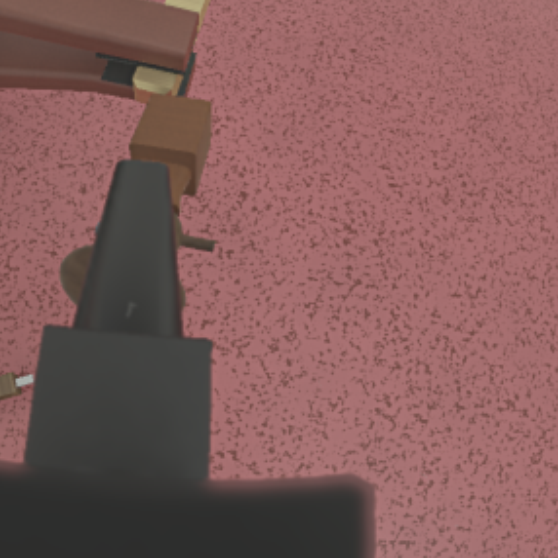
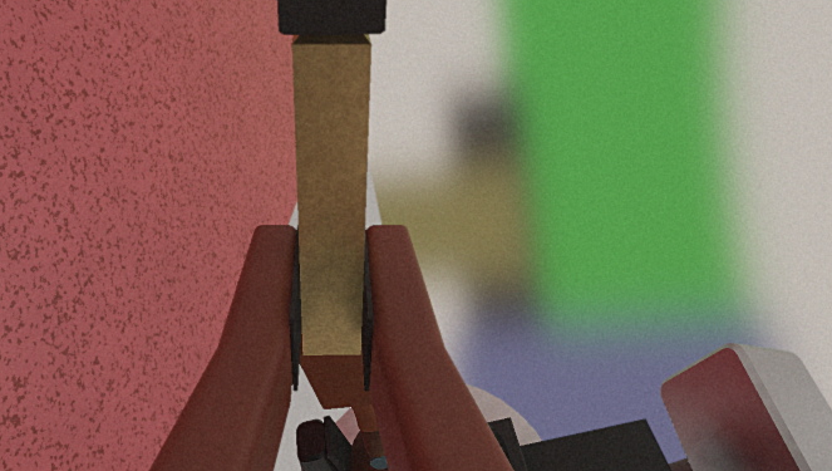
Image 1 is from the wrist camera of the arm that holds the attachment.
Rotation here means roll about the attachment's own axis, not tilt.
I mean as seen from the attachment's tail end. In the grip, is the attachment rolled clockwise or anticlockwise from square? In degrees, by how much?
anticlockwise, 9 deg

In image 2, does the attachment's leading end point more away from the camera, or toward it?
toward

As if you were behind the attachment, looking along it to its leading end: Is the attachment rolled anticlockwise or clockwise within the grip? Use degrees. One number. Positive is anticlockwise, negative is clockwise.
+9
